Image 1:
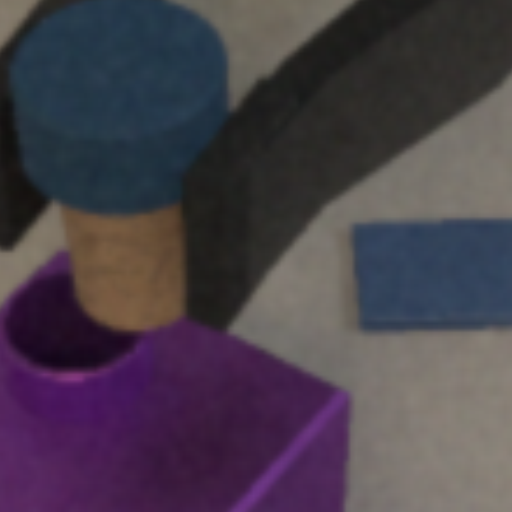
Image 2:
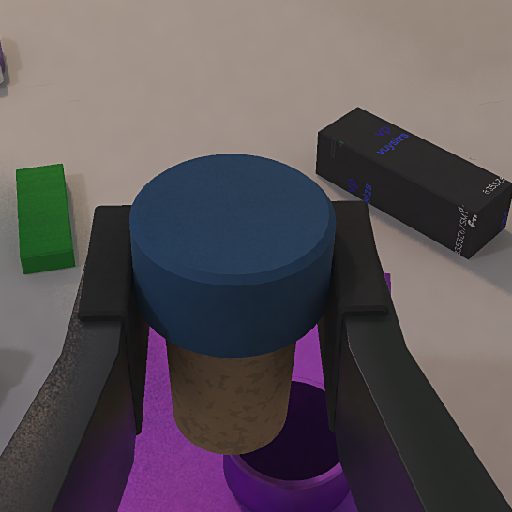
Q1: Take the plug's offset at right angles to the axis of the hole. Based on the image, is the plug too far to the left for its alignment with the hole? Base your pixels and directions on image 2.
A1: Yes

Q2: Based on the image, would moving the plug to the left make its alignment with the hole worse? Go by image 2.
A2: Yes

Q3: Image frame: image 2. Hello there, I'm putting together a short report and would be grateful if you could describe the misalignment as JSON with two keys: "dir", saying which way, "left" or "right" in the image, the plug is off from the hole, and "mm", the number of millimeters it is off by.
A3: {"dir": "left", "mm": 10}

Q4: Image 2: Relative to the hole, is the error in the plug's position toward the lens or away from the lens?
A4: Toward the lens

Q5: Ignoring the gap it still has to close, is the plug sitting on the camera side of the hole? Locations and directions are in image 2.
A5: Yes

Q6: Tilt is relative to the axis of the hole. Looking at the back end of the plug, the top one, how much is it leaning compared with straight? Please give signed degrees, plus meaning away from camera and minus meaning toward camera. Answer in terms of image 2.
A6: +1.6°

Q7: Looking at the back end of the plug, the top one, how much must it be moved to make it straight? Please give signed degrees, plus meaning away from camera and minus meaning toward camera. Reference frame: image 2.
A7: -1.6°

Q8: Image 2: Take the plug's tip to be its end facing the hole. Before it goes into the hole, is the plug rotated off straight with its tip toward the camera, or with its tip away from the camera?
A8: It's rotated with its tip toward the camera.
